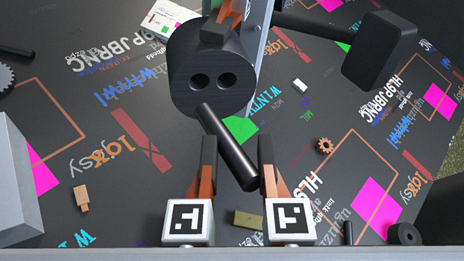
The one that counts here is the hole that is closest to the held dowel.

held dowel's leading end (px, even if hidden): (202, 109)
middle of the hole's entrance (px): (199, 82)
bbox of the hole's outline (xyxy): [189, 74, 209, 90]
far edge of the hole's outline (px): (201, 89)
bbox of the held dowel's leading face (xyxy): [195, 103, 208, 114]
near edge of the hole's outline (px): (197, 74)
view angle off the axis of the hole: 37 degrees
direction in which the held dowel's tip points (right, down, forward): [-0.46, -0.63, 0.63]
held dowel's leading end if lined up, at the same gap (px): (204, 104)
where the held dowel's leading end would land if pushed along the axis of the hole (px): (197, 87)
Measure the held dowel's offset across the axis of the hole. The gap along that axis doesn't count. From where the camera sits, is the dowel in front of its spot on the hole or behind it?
behind
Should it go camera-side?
Yes.
